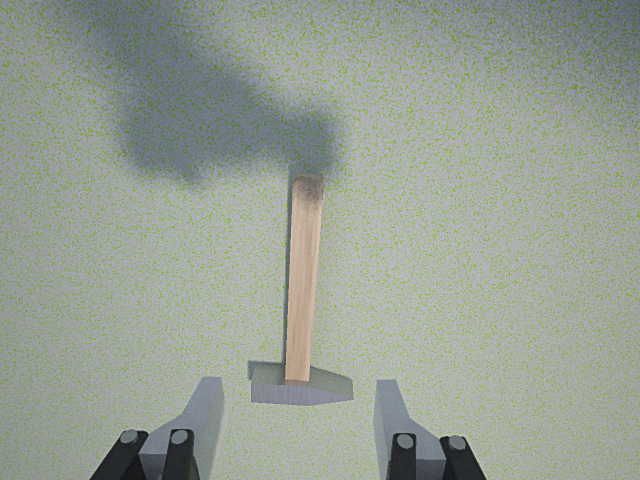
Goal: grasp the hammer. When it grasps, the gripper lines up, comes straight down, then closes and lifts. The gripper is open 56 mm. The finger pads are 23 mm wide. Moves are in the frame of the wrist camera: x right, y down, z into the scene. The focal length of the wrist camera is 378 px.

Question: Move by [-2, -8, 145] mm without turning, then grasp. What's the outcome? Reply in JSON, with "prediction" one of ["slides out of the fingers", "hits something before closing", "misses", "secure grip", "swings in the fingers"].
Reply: {"prediction": "secure grip"}

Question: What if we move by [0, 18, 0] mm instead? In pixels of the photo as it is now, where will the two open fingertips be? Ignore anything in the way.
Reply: [224, 449] and [374, 452]

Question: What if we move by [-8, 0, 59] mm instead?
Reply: [238, 352] and [343, 354]
